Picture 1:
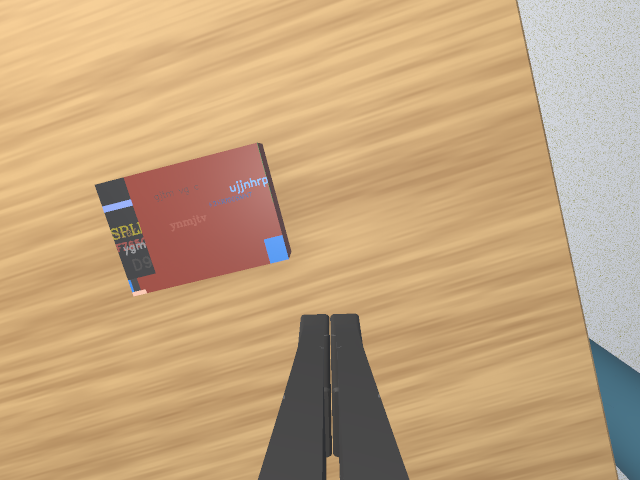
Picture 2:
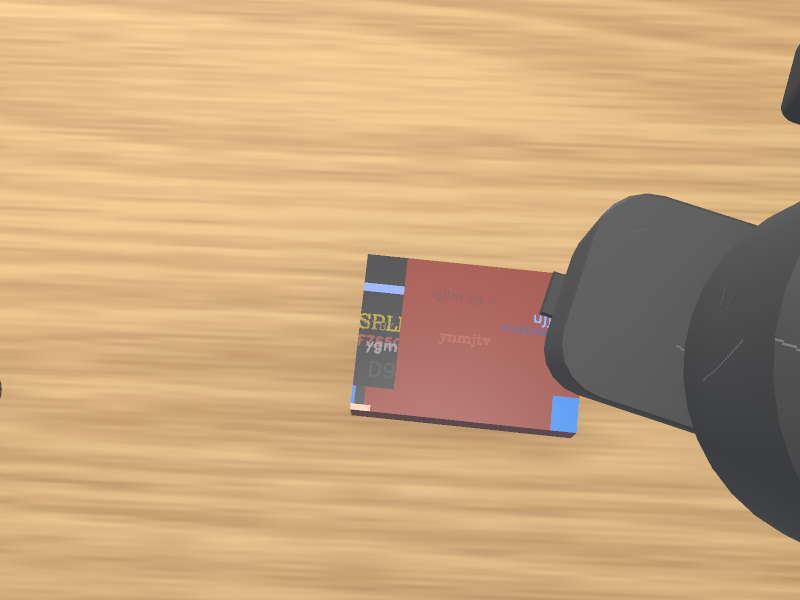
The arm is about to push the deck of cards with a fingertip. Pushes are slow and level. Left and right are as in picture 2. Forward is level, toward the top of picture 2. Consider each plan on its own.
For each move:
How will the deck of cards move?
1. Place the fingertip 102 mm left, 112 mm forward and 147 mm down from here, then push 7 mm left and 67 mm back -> It slides, and turns counterclockwise by about 35° (seen from above).
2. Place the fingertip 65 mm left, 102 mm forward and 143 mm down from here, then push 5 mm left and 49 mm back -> It slides along with almost no turn.
